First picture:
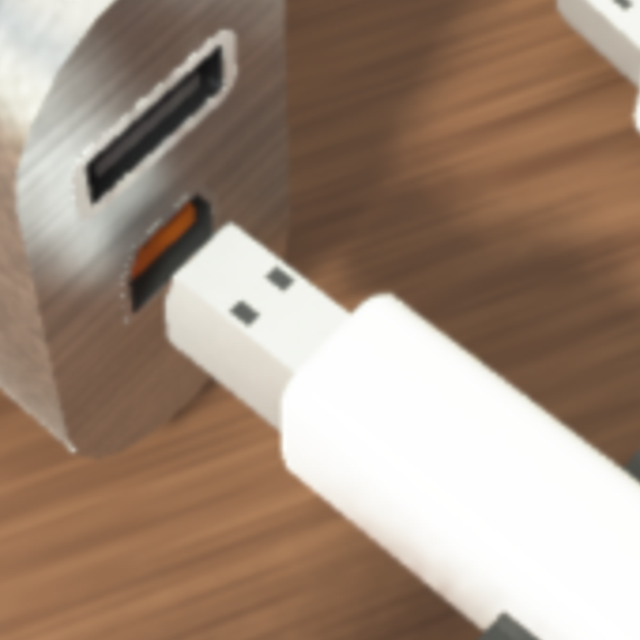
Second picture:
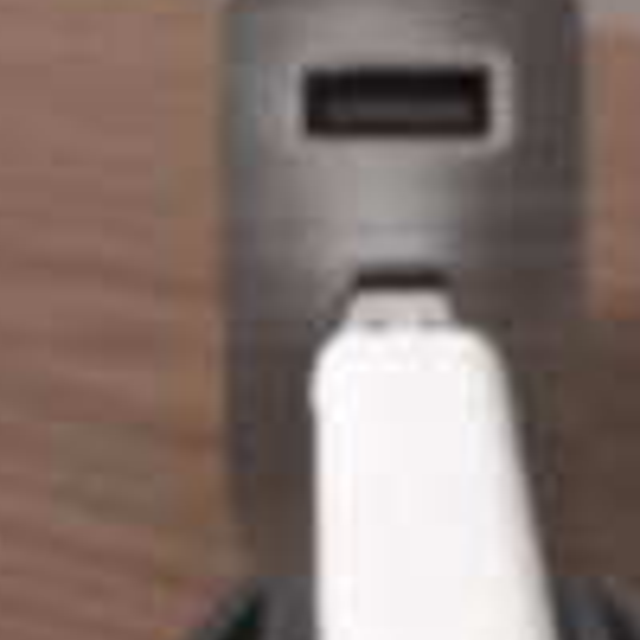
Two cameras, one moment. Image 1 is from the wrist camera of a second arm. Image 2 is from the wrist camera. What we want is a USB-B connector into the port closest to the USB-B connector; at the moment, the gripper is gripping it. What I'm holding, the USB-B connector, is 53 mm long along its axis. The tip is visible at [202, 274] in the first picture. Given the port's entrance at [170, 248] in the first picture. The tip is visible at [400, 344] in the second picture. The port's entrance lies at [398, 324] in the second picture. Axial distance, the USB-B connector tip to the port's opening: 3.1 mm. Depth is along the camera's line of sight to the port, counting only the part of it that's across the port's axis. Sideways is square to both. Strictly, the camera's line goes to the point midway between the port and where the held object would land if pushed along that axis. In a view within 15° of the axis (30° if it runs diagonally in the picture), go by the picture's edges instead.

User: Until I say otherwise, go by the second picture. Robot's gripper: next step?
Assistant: It's lined up and straight, so guide it straight in.
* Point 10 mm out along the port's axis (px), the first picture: [276, 332]
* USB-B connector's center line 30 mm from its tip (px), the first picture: [547, 547]
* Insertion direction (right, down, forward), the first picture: [-0.74, -0.52, 0.43]
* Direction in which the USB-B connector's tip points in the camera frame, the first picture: [-0.74, -0.52, 0.43]
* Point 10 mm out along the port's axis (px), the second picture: [405, 391]
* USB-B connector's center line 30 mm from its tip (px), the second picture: [425, 590]
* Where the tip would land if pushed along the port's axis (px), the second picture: [398, 324]
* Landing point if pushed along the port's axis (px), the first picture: [170, 248]
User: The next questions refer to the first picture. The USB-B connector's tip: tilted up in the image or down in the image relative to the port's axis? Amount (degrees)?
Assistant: 0°
